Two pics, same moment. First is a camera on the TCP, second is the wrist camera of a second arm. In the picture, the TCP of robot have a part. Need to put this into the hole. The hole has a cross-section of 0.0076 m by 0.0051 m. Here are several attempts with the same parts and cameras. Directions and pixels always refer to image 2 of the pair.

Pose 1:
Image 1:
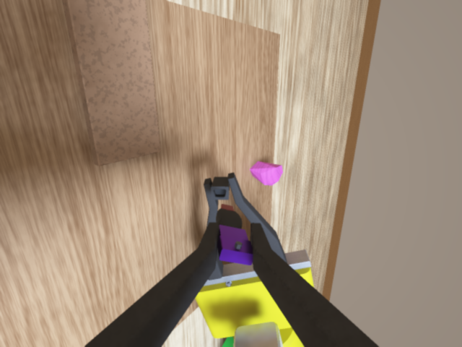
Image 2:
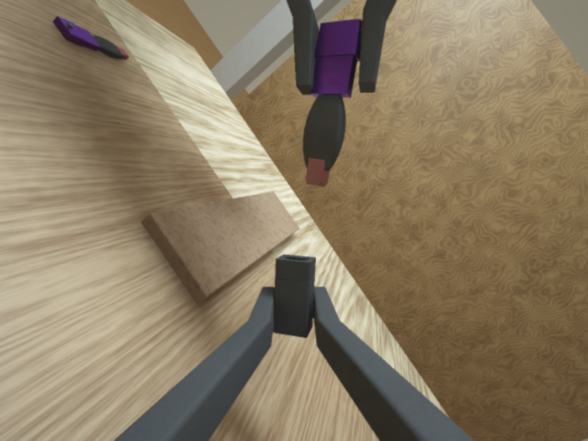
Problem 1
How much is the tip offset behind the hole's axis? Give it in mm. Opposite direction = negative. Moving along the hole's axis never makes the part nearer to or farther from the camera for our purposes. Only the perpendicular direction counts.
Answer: -1
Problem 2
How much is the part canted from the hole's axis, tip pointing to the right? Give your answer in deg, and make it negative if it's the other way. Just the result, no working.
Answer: -6.9
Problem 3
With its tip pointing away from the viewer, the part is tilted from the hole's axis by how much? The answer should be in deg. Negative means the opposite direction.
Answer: 1.5
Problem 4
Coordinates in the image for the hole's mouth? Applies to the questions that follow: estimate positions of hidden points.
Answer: [296, 258]
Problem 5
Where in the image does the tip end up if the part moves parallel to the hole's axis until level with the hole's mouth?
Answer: [311, 259]

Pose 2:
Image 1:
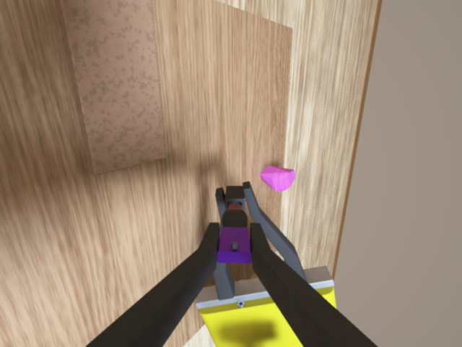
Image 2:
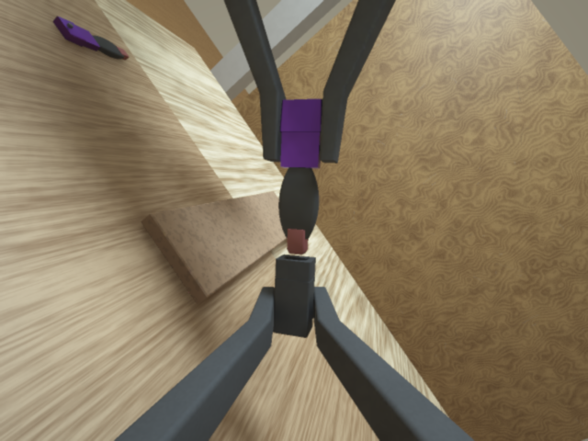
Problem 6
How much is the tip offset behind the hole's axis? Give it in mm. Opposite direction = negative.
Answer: 0
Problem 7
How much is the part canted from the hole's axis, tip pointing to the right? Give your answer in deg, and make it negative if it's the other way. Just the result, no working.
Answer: 0.0
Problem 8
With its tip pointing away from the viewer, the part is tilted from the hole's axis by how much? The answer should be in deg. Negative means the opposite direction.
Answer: 0.0
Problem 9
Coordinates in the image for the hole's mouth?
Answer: [296, 258]
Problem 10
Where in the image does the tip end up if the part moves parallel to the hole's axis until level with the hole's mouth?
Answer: [296, 258]

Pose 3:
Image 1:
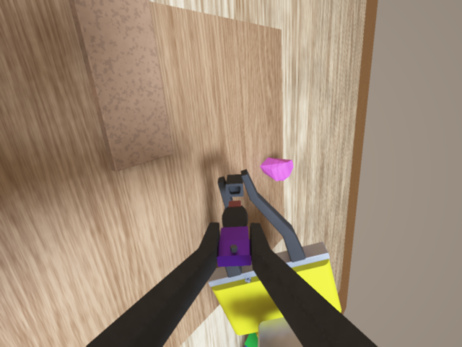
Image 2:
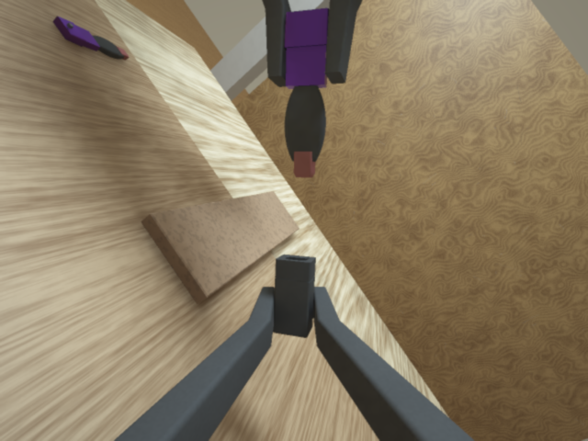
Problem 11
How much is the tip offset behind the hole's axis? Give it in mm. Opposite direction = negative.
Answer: 1
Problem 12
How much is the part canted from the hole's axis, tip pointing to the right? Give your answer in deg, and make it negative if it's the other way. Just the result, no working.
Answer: 0.9
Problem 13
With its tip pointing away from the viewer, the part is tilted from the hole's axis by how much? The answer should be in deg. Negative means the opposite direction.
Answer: 4.7
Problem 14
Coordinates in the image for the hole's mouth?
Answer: [296, 258]
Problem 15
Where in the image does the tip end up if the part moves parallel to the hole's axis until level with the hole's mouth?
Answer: [299, 257]
